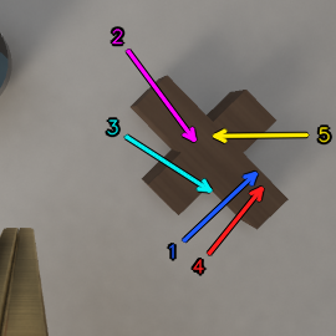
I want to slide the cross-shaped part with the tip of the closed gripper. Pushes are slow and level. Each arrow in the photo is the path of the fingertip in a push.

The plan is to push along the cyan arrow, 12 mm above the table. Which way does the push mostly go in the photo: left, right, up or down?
right

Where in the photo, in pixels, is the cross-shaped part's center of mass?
(205, 151)

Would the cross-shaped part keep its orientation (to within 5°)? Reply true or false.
false
